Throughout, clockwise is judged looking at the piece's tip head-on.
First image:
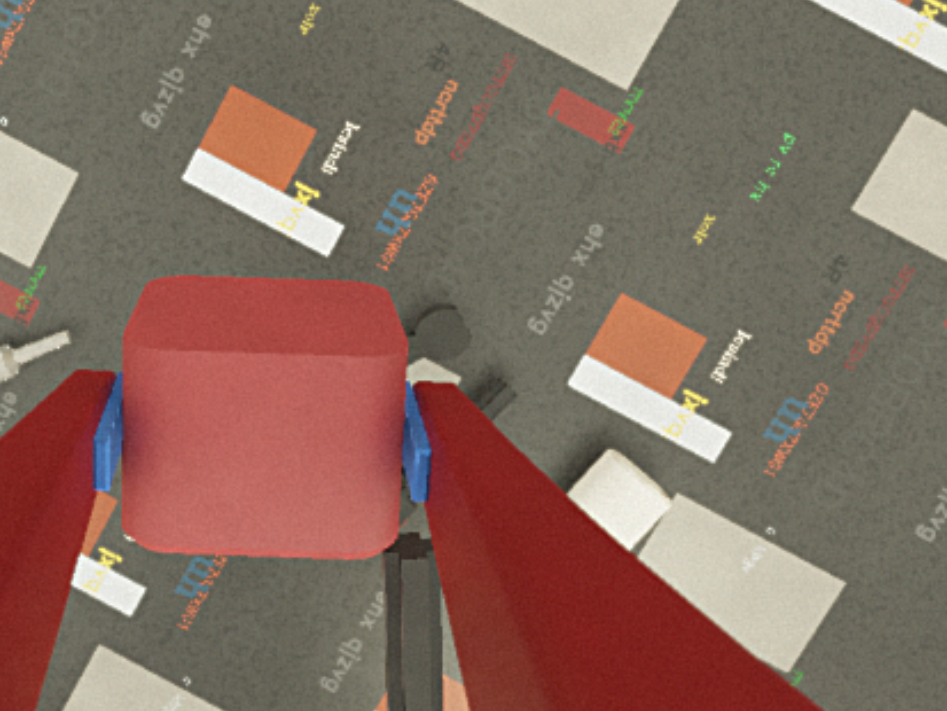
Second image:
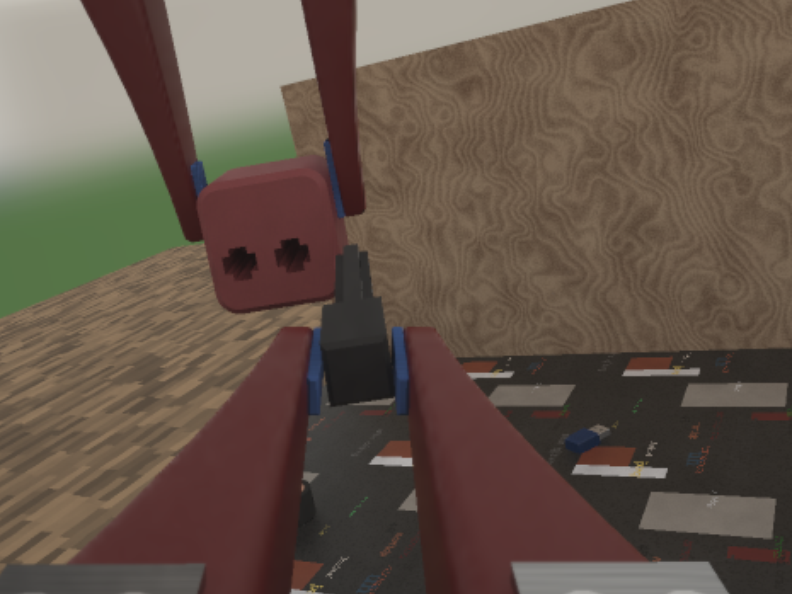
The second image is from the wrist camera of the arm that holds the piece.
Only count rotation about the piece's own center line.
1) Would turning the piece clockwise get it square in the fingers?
no

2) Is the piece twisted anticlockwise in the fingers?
no
